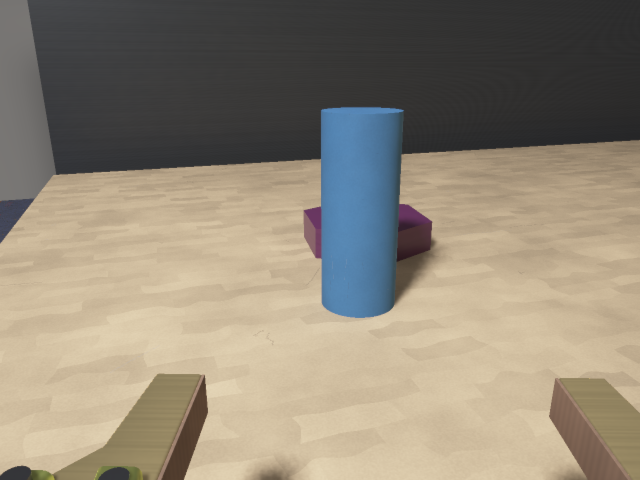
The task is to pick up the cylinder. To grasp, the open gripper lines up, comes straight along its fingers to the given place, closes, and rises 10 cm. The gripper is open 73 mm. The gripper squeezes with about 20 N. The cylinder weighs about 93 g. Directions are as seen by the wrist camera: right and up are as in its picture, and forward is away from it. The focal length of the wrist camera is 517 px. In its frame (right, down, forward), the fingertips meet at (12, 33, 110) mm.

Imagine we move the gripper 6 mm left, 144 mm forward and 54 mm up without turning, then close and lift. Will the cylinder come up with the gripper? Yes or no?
Yes

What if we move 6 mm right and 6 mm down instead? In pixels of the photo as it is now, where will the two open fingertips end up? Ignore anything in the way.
(234, 422) and (579, 427)

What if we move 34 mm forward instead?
(233, 357) and (496, 360)
